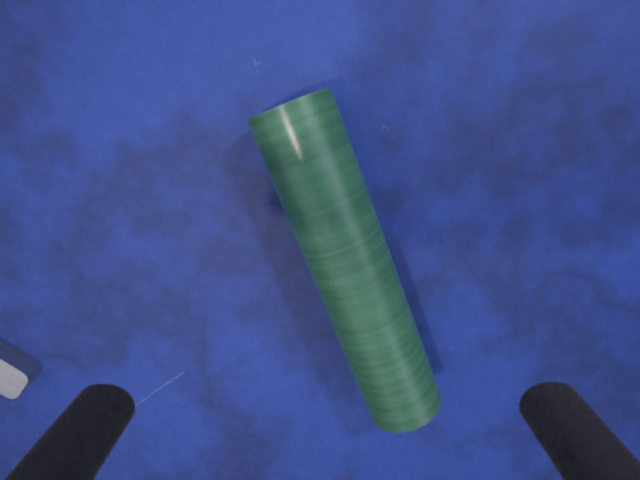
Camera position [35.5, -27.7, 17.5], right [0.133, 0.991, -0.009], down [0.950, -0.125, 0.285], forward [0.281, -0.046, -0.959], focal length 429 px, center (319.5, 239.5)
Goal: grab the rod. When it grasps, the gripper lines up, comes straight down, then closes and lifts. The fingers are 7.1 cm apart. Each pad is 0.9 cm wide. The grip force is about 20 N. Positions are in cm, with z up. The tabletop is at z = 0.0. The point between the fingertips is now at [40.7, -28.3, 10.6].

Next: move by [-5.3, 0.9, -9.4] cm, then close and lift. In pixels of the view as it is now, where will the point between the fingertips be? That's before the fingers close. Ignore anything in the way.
[329, 107]

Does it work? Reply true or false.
false

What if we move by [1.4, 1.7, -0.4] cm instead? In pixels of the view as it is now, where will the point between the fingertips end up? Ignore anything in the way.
[417, 436]

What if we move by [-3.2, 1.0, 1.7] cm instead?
[374, 266]
